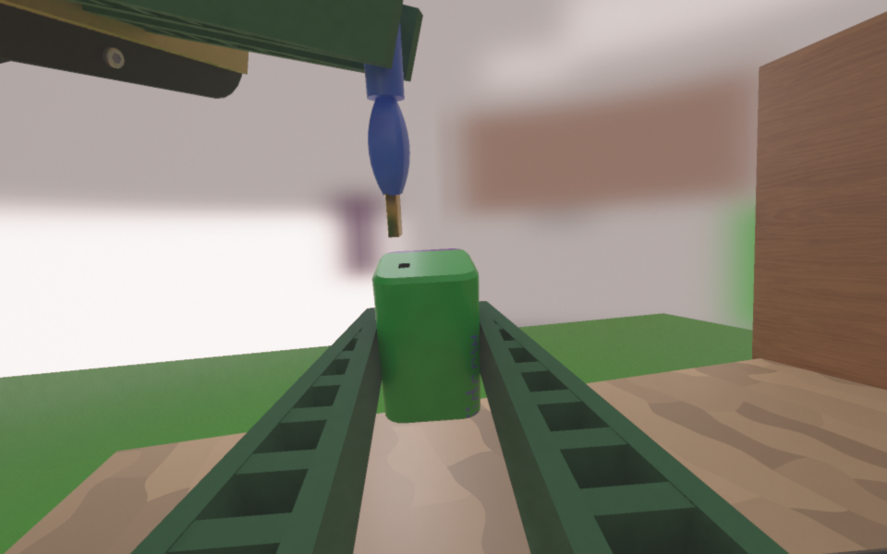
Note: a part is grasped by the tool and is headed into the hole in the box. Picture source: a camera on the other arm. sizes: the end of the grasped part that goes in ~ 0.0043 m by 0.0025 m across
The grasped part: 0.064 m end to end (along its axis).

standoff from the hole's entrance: 7.6 mm
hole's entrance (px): (404, 265)
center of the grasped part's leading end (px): (395, 235)
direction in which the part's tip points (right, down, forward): [0.04, 0.96, 0.28]
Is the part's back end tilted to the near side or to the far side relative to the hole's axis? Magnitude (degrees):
far side, 1 degree
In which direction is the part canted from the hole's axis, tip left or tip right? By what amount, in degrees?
0 degrees
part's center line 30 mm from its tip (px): (385, 90)
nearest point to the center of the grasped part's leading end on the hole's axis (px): (401, 234)
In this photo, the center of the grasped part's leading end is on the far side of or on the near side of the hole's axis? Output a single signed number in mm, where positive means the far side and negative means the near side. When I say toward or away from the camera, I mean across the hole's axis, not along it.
-1.8
